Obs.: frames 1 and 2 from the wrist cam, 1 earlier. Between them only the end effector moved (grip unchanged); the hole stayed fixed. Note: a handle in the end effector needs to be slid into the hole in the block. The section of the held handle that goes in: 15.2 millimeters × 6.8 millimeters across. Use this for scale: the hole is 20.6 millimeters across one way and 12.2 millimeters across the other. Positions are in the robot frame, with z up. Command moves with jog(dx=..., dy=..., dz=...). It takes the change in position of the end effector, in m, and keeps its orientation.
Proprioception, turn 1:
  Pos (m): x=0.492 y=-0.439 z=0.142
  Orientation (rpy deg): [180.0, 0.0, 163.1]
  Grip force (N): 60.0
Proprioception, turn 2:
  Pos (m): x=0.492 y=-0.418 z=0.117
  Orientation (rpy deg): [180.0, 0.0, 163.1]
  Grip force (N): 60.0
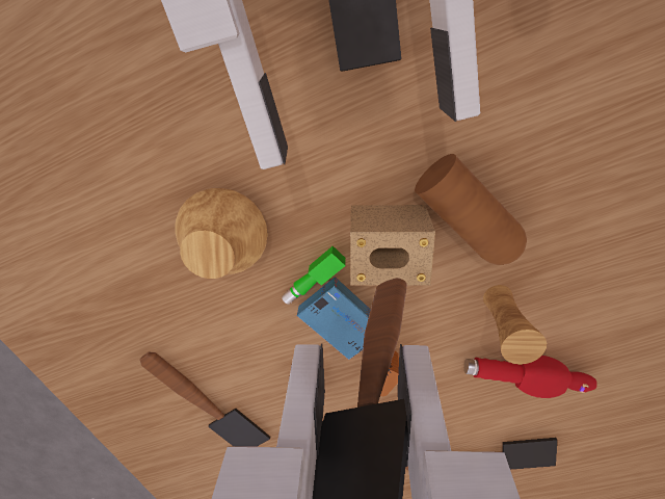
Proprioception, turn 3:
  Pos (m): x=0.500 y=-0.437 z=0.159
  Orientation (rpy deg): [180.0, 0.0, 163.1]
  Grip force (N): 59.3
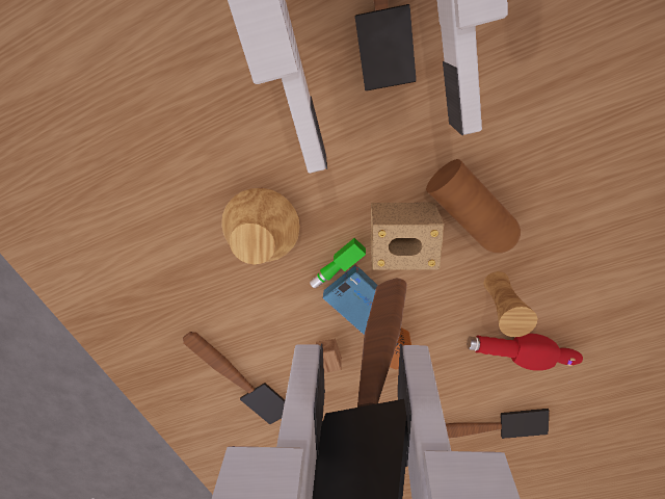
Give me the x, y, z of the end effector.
x=0.500 y=-0.437 z=0.159

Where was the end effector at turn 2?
x=0.492 y=-0.418 z=0.117

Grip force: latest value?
59.3 N
